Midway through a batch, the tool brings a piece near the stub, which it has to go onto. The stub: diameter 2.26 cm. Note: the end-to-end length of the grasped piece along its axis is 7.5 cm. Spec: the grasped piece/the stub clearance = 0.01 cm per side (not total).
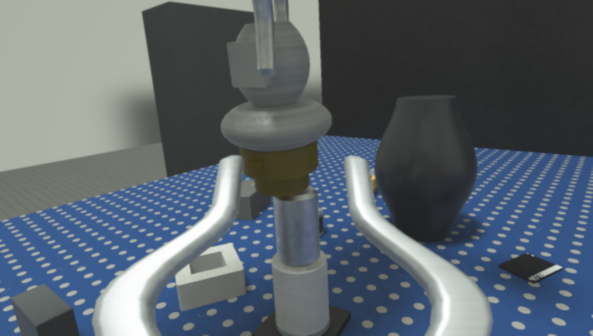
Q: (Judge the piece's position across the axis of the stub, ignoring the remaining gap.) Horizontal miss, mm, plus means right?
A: -6 mm

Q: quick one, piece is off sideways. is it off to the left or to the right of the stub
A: to the left

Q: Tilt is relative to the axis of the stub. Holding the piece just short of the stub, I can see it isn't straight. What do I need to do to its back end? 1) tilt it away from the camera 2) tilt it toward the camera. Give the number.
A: 1

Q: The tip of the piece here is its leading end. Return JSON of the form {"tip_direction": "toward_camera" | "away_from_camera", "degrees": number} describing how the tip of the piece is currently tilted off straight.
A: {"tip_direction": "away_from_camera", "degrees": 6.0}

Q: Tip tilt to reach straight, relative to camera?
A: 6.0° toward the camera.
